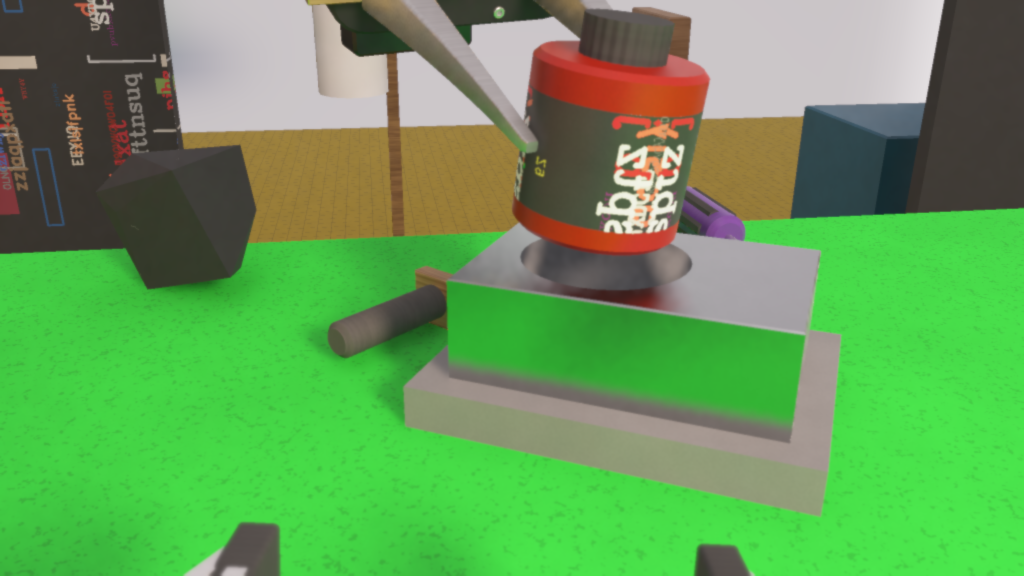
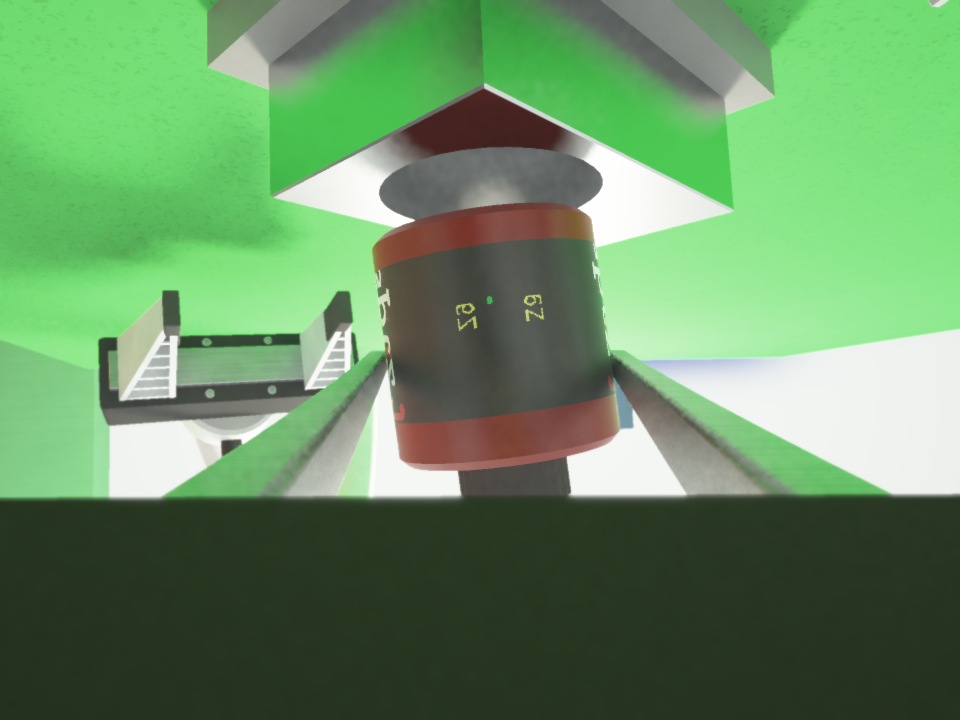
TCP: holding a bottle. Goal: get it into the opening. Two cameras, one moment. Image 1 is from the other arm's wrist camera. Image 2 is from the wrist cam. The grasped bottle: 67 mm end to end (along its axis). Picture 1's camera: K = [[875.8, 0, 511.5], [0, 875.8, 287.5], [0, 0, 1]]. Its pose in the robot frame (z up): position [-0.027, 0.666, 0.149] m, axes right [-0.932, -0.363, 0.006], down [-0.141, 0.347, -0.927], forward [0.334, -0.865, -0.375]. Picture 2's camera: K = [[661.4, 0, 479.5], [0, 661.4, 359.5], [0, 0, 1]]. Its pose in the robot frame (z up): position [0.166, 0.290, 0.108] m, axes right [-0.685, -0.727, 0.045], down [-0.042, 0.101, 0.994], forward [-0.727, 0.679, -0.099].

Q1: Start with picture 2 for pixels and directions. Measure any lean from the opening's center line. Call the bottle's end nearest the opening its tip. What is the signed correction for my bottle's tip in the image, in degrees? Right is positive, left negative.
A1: 5°
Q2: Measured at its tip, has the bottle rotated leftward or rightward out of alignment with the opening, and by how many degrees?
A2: Leftward, 5°
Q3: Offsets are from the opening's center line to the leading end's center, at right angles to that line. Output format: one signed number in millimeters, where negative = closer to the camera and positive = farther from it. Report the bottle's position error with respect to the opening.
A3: -4
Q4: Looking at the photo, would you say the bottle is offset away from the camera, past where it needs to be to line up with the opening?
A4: No
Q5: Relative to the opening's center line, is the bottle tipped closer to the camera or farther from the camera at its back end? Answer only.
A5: Farther
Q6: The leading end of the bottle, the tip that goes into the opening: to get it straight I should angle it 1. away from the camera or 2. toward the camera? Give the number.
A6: 1
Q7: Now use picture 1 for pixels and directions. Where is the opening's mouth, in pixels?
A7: x=605, y=257
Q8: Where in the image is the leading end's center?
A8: x=592, y=224
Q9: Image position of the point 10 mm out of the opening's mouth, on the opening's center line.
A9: x=606, y=229
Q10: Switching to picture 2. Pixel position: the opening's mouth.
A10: x=490, y=193
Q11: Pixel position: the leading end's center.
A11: x=480, y=230
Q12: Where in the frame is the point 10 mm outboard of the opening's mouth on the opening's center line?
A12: x=492, y=232
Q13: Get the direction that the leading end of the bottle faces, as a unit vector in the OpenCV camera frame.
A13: [-0.13, -0.99, 0.00]
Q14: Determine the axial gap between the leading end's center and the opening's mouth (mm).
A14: 11 mm
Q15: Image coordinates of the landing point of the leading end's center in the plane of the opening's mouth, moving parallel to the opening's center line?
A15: x=478, y=188
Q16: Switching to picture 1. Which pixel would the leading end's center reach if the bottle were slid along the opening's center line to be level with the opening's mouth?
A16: x=591, y=255
